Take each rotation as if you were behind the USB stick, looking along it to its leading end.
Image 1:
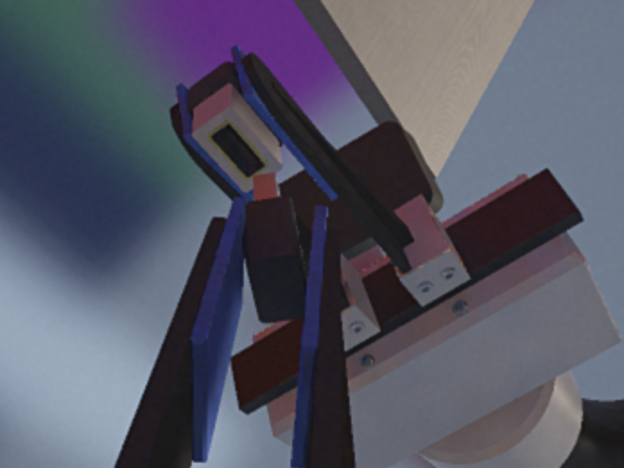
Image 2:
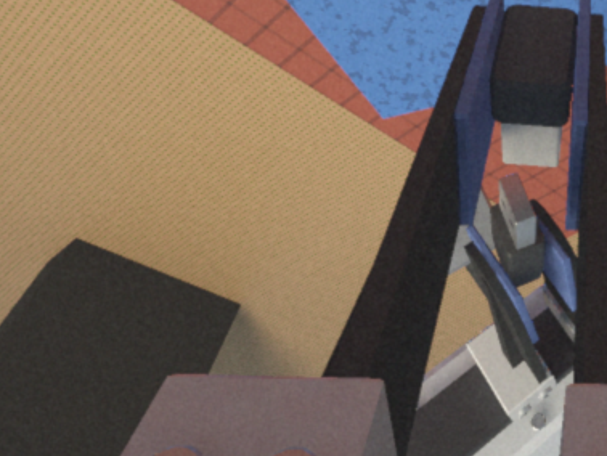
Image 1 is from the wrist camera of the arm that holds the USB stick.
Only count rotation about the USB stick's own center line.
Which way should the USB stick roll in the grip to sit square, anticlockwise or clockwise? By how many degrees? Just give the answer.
13° clockwise
